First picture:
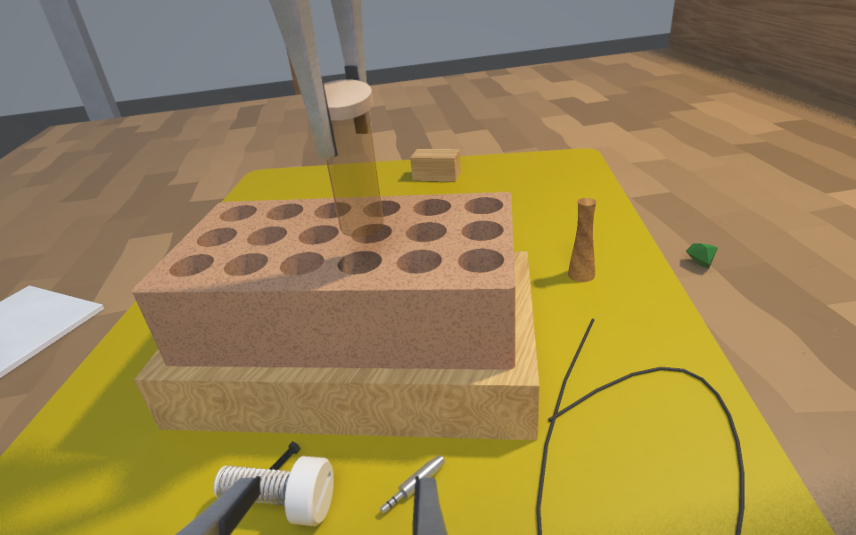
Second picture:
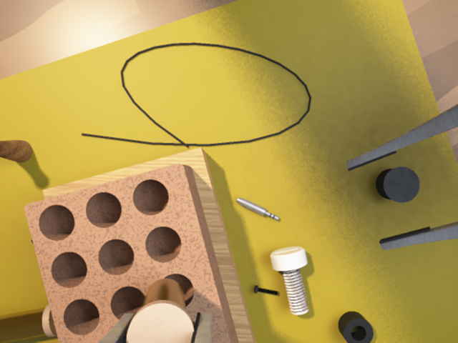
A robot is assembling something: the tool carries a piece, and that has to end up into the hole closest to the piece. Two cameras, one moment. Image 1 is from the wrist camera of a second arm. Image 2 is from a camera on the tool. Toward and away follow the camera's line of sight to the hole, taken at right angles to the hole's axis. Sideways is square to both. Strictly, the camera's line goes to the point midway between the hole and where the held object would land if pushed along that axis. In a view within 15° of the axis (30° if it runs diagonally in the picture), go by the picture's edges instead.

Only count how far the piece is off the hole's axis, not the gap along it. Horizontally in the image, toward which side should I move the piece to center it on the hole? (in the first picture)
The left.

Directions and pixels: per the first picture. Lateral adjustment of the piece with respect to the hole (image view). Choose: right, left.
Left

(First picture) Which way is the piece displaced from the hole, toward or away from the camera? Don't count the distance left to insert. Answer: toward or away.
away

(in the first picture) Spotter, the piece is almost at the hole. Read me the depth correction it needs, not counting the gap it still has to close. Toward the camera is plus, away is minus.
+1 mm

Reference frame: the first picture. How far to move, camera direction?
1 mm toward the camera.

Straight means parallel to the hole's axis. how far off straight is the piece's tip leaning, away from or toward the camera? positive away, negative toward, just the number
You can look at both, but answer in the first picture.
+10.4°
